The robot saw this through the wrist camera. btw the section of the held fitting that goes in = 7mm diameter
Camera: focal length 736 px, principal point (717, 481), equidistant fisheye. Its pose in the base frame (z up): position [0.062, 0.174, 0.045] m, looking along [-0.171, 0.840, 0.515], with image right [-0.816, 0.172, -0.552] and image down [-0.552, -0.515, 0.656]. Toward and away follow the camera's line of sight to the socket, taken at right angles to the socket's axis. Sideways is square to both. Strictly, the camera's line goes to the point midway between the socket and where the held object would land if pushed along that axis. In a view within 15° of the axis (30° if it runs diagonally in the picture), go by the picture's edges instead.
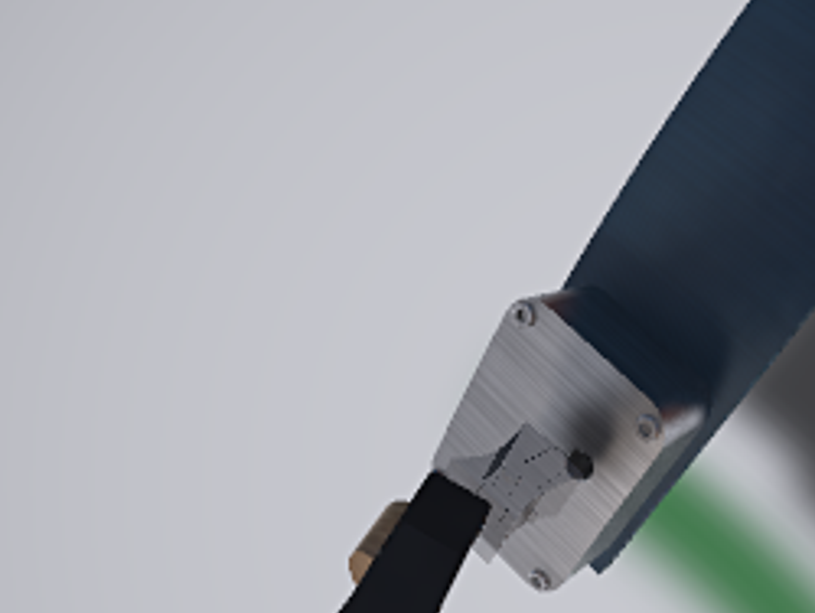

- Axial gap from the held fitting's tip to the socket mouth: 2.8 mm
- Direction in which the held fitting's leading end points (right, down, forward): [0.37, -0.34, 0.86]

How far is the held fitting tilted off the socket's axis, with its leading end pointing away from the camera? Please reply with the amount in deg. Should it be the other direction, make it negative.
1.4
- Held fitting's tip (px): (561, 457)

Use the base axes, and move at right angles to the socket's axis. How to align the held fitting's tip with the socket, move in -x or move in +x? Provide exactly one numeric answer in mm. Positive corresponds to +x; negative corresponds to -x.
-3.9

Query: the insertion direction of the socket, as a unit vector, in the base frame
[-0.28, 0.96, 0.00]
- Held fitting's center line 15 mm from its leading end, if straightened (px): (525, 477)
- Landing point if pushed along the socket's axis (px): (568, 453)
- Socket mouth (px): (579, 465)

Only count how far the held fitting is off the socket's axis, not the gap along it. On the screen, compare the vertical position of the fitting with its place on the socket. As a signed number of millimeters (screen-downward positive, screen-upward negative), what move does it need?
+3.8 mm

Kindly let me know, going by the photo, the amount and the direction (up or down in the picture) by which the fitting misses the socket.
Up, 3.8 mm

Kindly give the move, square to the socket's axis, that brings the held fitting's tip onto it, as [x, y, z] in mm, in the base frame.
[-3.9, -1.1, 0.2]
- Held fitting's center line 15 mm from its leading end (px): (526, 478)
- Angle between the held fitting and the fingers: 21.5°
